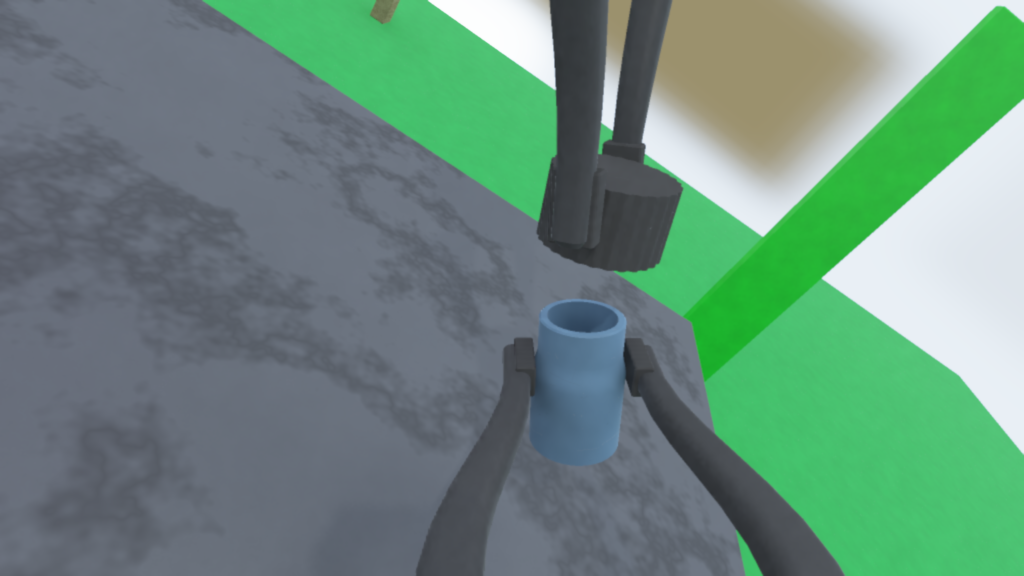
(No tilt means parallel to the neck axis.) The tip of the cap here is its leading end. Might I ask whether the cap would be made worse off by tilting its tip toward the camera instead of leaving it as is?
No
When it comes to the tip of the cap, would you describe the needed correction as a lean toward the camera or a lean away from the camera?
Toward
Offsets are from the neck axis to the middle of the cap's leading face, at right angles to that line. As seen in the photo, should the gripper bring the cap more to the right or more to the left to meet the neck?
It should bring it more to the left.
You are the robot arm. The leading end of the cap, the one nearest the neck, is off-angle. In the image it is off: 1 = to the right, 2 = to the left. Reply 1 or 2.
2
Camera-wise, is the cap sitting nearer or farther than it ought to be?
nearer
